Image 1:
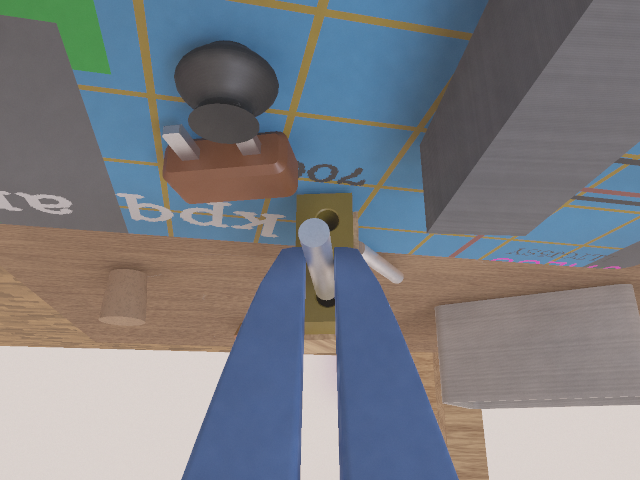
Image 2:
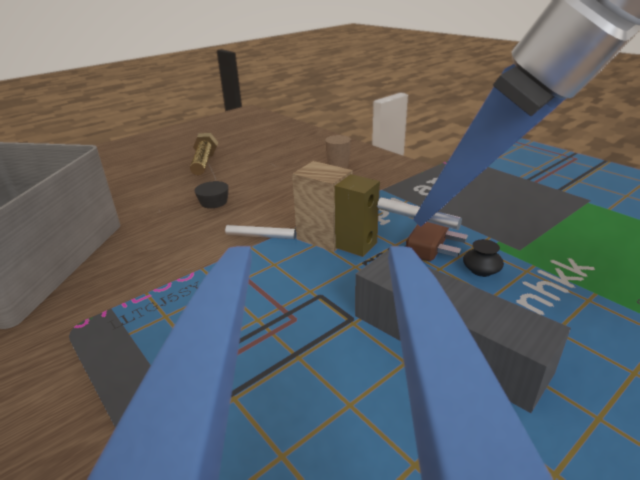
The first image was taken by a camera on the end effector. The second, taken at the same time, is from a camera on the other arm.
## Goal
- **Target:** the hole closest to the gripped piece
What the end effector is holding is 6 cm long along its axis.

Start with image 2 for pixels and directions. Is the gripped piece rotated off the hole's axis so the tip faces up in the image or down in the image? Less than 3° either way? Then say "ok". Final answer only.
ok
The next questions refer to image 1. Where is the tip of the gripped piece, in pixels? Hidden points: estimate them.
(326, 289)
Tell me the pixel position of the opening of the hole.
(327, 294)
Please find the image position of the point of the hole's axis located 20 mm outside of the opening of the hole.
(324, 280)
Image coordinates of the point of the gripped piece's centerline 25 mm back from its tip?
(322, 269)
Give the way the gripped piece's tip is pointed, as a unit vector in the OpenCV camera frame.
[0.07, 0.35, 0.93]
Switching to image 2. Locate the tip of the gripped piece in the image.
(380, 203)
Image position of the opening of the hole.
(371, 200)
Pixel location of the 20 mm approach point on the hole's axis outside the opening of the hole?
(395, 207)
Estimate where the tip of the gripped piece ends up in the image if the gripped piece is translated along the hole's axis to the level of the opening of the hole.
(371, 201)
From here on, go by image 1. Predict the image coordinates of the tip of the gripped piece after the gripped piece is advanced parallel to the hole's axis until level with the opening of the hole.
(327, 294)
